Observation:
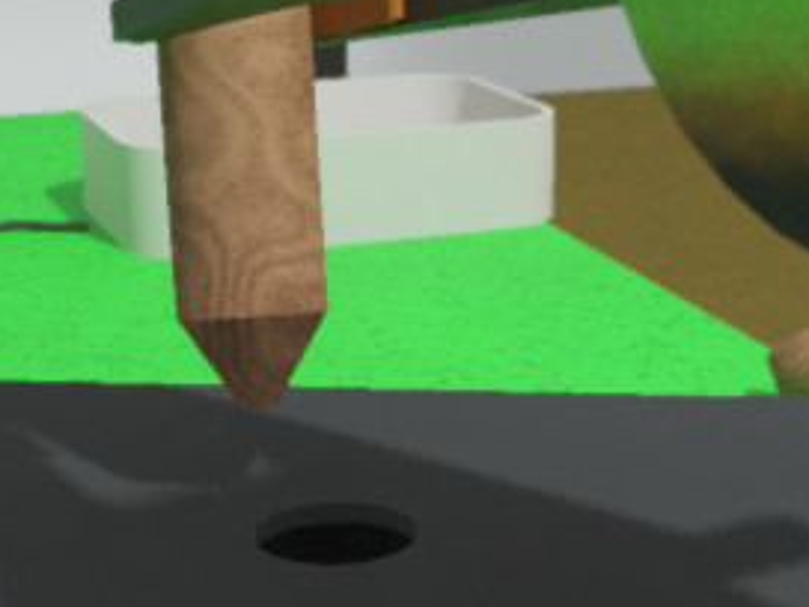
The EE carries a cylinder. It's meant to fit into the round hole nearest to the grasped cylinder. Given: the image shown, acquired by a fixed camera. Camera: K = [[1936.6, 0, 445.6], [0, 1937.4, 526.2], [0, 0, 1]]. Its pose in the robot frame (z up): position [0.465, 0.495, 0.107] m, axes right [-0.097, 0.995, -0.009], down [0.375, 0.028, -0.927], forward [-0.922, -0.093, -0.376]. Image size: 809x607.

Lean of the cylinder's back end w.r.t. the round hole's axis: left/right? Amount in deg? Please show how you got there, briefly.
Tip at [258, 406]
30 mm back along its center line: [241, 158]
If it were straight, that would be at [247, 162]
The difference has a component of 6.4 px left
At about 8.44 px/mm, that's 6.4 / 8.44 = 0.8 mm
Its back end leans asin(0.8 / 30) = 2° that way, so its tip points right
=> 2° left
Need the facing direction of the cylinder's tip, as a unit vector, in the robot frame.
[0.23, 0.07, -0.97]
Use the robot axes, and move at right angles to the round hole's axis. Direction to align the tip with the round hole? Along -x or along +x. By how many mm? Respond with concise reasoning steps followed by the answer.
Move right ≈ 8.7 mm, along [-0.18, 0.98, 0.00]
Move to the far side ≈ -14.0 mm, along [-0.98, -0.18, 0.00]
x: 8.7 × -0.18 + -14.0 × -0.98 = 12.2 mm
=> 12.2 mm +x
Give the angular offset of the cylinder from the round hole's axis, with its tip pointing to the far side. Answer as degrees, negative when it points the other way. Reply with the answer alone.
-14
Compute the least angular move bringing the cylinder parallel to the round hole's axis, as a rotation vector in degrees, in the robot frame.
[-4, 13, 0]
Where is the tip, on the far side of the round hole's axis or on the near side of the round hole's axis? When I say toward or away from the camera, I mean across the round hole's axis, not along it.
far side
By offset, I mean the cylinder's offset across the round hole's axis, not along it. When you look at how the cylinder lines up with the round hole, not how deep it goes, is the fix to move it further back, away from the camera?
No
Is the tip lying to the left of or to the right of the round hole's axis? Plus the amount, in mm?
8.7 mm left
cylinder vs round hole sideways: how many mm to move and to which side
8.7 mm, right
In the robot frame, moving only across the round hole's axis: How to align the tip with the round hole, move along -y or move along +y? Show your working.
Move right ≈ 8.7 mm, along [-0.18, 0.98, 0.00]
Move to the far side ≈ -14.0 mm, along [-0.98, -0.18, 0.00]
y: 8.7 × 0.98 + -14.0 × -0.18 = 11.0 mm
=> +y
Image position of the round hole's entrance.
[335, 532]
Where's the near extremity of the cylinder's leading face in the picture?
[258, 407]
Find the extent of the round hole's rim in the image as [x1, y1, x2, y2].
[253, 502, 418, 564]
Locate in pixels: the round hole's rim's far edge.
[333, 502]
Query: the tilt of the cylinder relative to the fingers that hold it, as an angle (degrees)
90
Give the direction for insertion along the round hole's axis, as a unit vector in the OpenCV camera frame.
[0.01, 0.93, 0.38]
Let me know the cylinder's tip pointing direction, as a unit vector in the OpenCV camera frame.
[0.05, 0.99, 0.15]
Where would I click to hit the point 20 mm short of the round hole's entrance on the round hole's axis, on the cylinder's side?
[330, 371]
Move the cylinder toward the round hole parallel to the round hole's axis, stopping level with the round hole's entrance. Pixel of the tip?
[262, 493]
